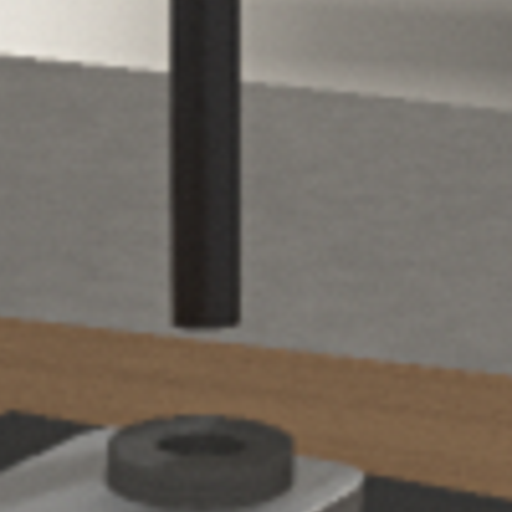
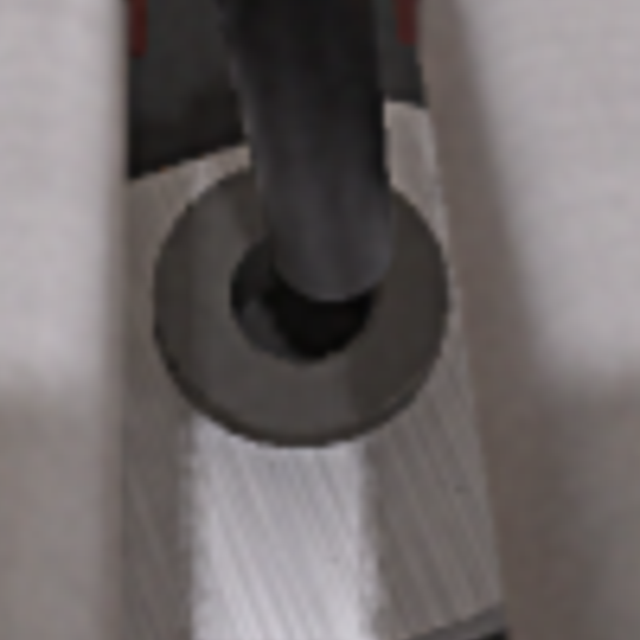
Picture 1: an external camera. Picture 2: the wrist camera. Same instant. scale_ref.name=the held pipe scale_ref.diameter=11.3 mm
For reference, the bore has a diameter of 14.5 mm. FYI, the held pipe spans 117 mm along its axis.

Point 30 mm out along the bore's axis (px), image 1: (211, 267)
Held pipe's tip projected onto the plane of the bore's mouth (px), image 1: (199, 447)
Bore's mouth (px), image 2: (301, 291)
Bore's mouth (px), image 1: (202, 441)
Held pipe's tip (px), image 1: (206, 323)
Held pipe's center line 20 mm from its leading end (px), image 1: (205, 203)
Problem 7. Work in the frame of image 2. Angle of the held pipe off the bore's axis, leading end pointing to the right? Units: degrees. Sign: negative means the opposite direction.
5.1
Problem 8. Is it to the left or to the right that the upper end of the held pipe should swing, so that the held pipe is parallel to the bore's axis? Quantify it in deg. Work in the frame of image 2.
Right, 5.1°
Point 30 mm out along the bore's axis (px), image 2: (311, 186)
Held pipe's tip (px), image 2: (332, 243)
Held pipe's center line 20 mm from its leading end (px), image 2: (320, 163)
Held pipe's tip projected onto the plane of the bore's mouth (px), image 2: (324, 313)
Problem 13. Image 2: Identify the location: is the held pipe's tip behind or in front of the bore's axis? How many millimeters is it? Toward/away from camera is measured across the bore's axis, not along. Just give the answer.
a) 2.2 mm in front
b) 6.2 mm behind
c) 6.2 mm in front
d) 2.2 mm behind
a
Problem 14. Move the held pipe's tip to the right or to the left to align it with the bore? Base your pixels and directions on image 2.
Left
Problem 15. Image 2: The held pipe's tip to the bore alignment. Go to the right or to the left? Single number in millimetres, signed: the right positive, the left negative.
-2.5
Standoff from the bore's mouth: 21.3 mm
